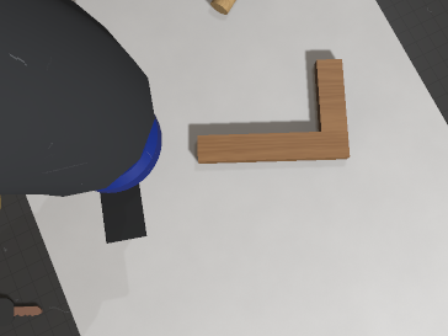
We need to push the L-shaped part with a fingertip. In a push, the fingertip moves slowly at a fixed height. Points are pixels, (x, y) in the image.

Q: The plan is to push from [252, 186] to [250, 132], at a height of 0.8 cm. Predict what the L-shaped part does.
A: It slides, and turns clockwise by about 25° (seen from above).

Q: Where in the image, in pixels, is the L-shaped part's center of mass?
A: [292, 130]
